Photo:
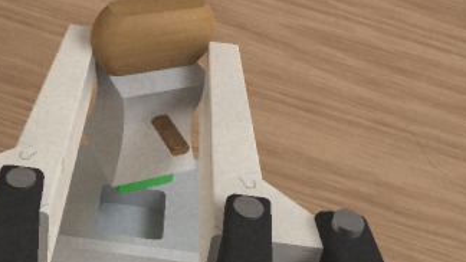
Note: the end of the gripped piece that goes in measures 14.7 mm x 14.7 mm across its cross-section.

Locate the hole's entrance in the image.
(131, 210)
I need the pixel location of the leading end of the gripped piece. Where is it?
(134, 168)
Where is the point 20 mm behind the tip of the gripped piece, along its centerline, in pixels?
(143, 105)
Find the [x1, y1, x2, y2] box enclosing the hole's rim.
[94, 183, 166, 240]
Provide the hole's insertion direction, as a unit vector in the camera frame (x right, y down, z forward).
[-0.08, 0.85, 0.53]
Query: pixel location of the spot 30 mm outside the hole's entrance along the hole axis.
(142, 117)
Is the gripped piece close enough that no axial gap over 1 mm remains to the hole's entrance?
No
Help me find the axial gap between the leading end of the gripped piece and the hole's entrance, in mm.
11
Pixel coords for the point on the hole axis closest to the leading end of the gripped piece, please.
(135, 179)
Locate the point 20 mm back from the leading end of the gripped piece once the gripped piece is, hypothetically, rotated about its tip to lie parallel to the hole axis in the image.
(141, 104)
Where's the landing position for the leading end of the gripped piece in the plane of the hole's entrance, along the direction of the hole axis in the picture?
(130, 200)
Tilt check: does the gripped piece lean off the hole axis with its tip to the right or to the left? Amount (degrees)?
1 deg left
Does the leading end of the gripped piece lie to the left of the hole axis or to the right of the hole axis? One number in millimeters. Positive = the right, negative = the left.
-1
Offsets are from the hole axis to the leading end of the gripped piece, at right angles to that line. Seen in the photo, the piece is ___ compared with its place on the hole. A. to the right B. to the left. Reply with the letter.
B
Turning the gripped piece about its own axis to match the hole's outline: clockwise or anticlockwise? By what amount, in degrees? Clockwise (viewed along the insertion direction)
28 deg clockwise
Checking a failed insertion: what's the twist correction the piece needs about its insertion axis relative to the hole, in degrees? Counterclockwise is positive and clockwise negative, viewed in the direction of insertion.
-28°
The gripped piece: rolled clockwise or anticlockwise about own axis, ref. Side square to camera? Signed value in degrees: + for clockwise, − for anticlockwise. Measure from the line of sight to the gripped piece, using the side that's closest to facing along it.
-29
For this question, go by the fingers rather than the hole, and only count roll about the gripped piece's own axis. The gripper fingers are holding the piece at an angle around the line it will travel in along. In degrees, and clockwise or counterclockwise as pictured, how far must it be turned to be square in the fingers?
28 degrees, clockwise
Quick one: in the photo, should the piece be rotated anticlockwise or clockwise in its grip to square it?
It should be rotated clockwise in its grip.
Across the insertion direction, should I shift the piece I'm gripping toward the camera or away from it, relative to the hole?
I should shift it toward the camera.
